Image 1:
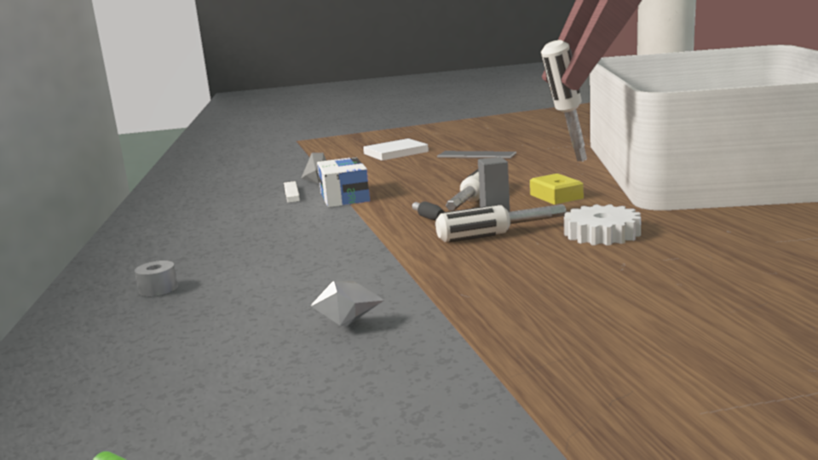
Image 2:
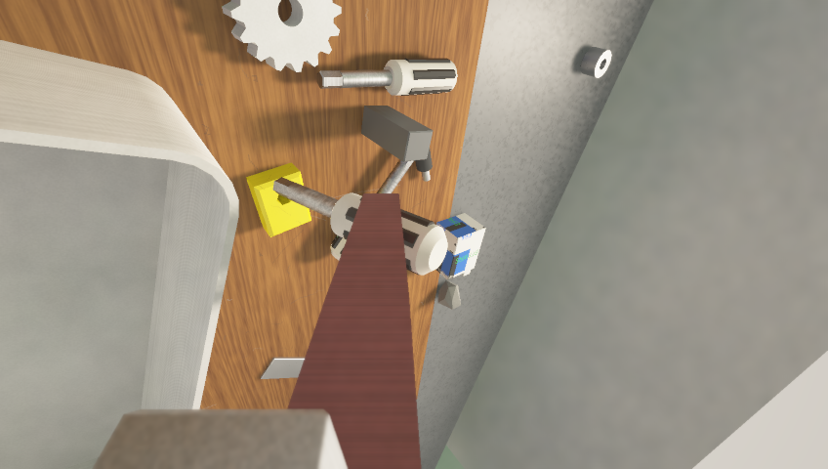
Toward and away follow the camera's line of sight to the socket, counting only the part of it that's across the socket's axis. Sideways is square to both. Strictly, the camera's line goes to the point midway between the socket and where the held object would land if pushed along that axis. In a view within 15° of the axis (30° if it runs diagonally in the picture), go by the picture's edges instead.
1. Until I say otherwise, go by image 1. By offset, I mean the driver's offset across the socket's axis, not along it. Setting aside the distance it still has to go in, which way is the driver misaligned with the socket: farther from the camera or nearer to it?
Nearer
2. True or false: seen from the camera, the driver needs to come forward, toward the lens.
False
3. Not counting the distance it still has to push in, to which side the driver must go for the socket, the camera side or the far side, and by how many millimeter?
To the far side, 12.8 mm.
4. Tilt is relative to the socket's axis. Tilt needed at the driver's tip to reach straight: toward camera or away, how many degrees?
Toward, 12°
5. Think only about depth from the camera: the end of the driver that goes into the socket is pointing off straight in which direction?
Away from the camera
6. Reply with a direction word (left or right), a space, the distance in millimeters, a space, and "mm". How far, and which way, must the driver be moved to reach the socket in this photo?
left 15.1 mm
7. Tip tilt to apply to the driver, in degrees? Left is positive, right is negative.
+12°
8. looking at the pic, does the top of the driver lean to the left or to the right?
left
